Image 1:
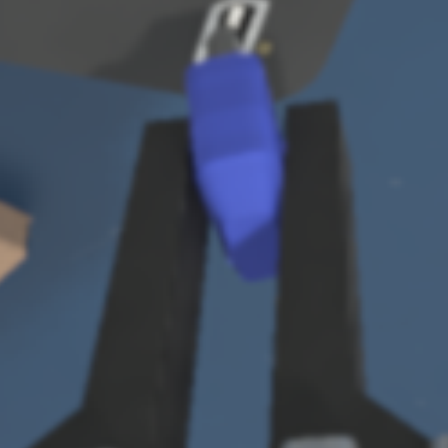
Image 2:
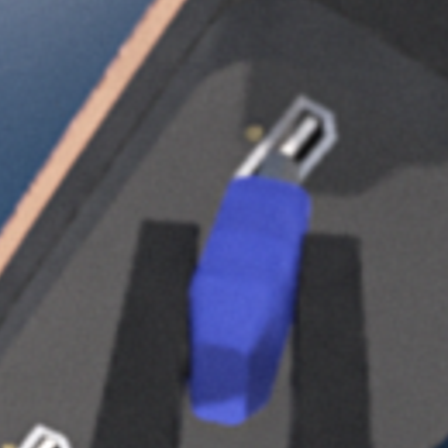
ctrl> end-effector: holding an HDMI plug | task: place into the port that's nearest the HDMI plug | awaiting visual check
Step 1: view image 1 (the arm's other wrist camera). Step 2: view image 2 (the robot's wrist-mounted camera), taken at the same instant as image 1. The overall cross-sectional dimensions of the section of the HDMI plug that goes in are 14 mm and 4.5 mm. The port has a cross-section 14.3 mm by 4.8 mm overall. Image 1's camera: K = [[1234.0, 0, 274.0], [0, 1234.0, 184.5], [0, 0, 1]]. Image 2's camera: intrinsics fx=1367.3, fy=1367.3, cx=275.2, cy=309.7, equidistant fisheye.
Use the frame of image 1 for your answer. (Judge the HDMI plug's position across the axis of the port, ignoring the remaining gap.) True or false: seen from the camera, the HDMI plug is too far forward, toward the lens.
True
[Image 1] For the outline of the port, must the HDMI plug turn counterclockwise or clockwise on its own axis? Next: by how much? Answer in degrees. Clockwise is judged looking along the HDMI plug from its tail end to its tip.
28 deg clockwise
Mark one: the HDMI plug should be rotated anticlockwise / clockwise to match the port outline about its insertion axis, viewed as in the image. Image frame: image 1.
clockwise
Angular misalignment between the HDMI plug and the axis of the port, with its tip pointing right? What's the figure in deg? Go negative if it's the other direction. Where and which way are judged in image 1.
-6
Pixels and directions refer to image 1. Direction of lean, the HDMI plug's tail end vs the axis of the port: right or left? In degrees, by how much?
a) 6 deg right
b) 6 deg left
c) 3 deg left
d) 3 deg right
a
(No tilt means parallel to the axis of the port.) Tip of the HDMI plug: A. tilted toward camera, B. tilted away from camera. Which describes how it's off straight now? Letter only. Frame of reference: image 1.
B
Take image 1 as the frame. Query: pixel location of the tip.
(228, 64)
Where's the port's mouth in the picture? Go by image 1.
(228, 39)
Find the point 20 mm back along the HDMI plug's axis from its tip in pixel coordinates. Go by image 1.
(244, 168)
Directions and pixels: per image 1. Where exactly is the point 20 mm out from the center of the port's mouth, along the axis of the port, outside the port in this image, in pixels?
(229, 143)
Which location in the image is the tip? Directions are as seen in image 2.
(280, 194)
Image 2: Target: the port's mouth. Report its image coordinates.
(289, 152)
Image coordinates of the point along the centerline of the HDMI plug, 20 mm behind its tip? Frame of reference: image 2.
(245, 301)
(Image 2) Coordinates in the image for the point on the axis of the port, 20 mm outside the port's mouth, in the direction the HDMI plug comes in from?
(273, 253)
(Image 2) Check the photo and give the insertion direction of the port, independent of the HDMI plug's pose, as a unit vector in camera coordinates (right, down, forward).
[0.10, -0.68, 0.72]
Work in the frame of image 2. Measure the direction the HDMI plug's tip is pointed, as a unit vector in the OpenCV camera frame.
[0.20, -0.68, 0.71]
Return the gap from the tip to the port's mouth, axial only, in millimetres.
6.7
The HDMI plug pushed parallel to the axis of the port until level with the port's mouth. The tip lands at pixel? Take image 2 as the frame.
(285, 162)
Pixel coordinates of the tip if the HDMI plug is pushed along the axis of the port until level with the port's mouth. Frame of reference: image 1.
(227, 31)
